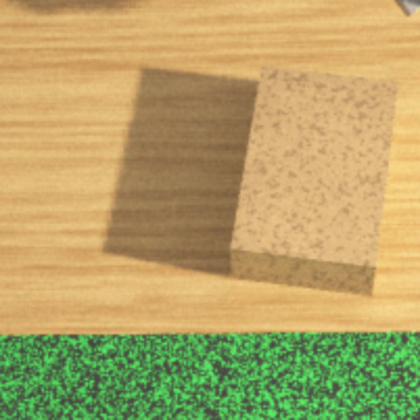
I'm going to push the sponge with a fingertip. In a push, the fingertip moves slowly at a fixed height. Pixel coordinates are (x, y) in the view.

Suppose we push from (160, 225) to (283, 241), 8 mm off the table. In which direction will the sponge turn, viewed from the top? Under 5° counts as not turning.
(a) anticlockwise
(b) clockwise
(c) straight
a
